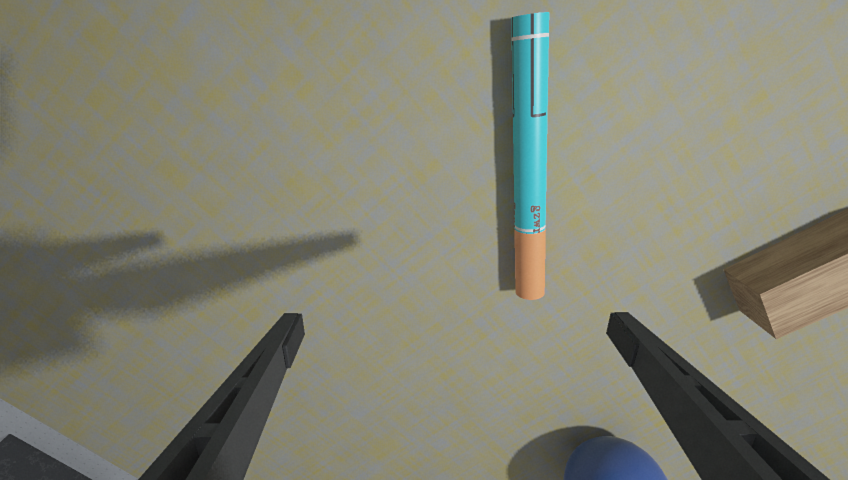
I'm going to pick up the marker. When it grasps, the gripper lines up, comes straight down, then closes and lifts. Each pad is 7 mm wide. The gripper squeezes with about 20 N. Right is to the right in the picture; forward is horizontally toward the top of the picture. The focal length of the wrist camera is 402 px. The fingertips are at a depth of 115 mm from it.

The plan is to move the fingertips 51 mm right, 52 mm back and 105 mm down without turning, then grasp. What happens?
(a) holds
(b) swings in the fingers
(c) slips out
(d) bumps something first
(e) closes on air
a
